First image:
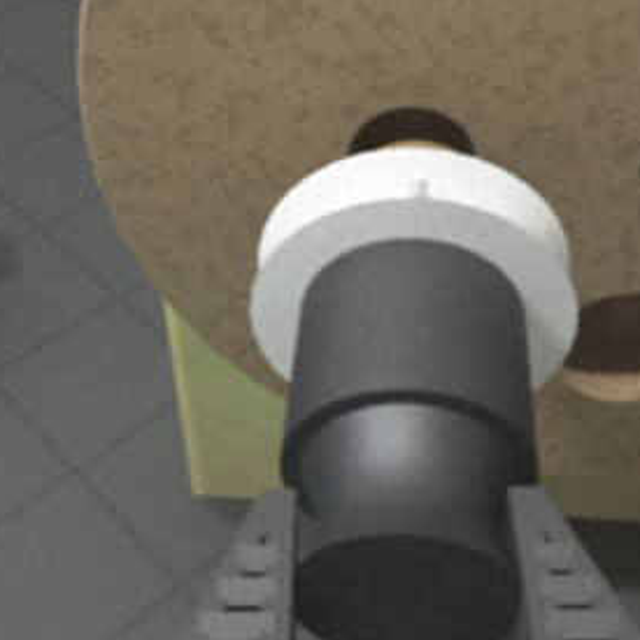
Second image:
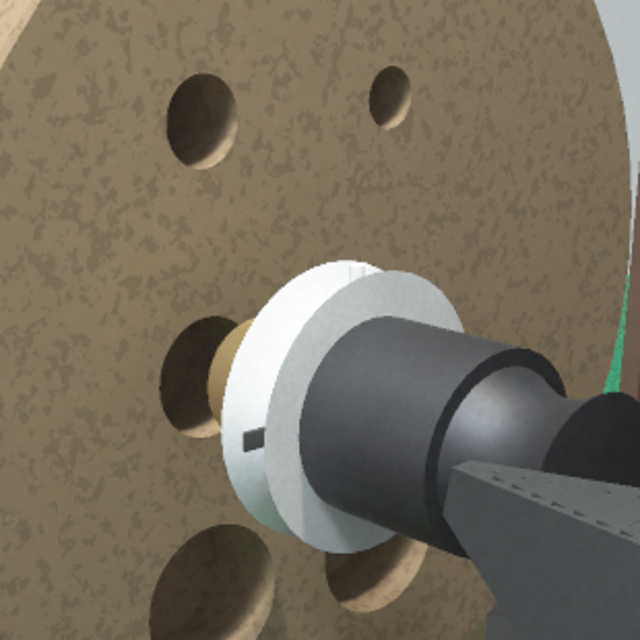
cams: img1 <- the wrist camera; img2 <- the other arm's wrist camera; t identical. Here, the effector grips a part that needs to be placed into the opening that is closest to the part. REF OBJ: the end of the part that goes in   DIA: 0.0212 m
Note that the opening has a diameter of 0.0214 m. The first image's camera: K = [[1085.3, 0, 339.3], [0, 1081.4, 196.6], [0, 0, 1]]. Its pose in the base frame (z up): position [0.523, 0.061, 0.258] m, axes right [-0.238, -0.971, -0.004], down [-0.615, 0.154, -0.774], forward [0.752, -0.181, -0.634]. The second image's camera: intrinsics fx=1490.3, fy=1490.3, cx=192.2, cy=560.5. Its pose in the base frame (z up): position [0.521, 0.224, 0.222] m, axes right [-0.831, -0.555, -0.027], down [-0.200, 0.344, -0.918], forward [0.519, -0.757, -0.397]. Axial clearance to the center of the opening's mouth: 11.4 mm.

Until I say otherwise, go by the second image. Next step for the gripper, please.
Shift the part 2.3 mm toward the bottom of the picture. Then guide it straight in.
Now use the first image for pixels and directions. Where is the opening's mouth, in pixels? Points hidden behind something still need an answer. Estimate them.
[411, 160]
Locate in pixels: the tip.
[415, 193]
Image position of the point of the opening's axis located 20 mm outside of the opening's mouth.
[408, 239]
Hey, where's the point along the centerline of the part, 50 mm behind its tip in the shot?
[408, 452]
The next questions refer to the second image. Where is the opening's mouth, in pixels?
[208, 377]
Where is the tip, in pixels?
[254, 377]
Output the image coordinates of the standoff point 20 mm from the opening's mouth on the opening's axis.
[285, 402]
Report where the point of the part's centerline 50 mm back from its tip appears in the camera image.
[482, 450]
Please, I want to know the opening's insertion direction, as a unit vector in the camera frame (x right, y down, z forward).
[-0.62, -0.30, 0.73]
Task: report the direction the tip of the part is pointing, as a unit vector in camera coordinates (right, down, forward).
[-0.62, -0.30, 0.73]
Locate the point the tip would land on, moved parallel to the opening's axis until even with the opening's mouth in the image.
[211, 364]
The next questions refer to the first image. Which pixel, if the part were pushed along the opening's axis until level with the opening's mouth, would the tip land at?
[416, 149]
